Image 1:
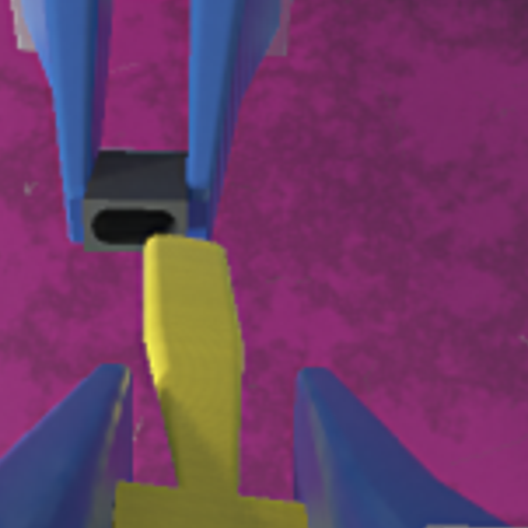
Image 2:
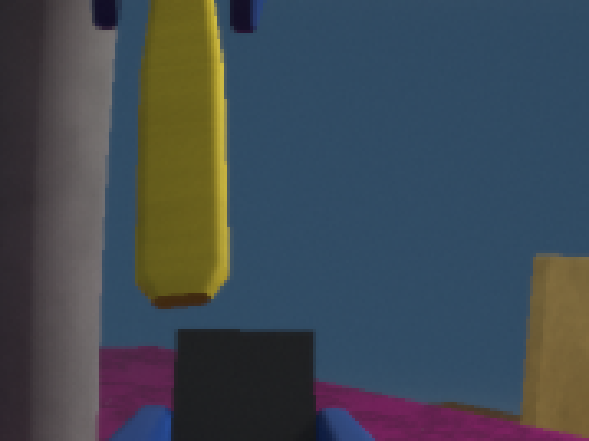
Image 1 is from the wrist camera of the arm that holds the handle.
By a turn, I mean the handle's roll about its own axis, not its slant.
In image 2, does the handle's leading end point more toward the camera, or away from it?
Toward

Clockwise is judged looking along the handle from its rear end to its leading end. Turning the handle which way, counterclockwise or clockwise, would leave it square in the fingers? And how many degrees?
Counterclockwise, 8°

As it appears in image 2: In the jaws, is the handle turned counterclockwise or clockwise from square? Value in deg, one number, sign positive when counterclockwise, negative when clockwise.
+8
